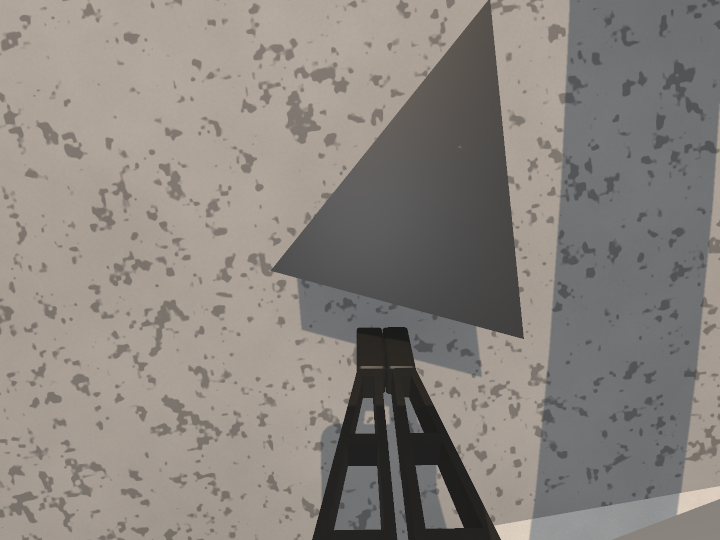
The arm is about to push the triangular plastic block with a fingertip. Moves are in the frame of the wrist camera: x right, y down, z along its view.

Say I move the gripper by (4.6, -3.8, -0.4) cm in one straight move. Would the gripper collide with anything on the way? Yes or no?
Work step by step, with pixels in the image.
Path of the gripper's tip: (381, 339) to (507, 237)
Height above the table: 0.7 cm to 0.7 cm
After 1.6 cm, a finger hits the triangular plastic block at (440, 299).
Answer: Yes

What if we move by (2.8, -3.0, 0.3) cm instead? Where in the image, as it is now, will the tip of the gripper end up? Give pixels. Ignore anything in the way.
(453, 261)

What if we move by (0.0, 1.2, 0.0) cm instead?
(381, 372)
